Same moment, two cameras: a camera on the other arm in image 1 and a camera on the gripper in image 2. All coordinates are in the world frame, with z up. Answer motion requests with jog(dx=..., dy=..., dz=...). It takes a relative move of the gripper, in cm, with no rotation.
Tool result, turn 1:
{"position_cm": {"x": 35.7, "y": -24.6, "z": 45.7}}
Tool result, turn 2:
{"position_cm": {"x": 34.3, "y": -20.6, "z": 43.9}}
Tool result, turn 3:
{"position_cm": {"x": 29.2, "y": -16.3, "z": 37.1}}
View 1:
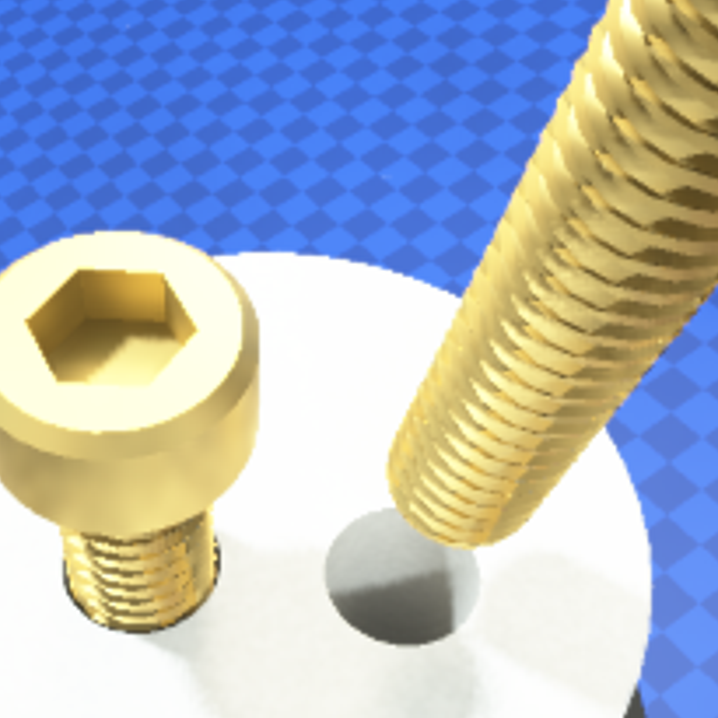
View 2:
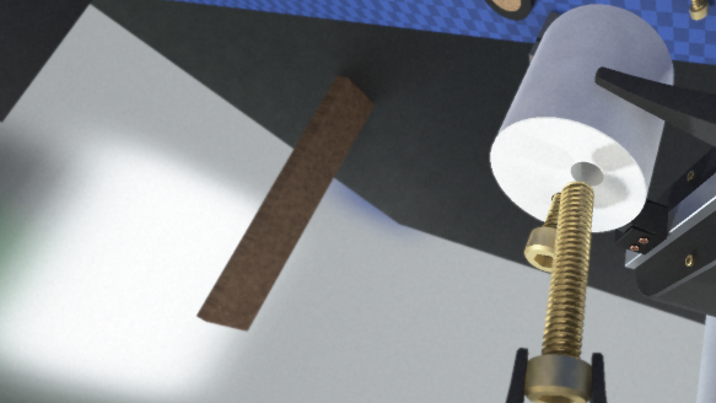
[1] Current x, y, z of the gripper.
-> {"x": 29.2, "y": -16.3, "z": 37.1}
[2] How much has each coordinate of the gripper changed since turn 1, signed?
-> {"x": -6.5, "y": 8.3, "z": -8.6}
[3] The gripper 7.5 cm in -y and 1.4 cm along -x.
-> jog(dx=-1.4, dy=-7.5, dz=0.0)
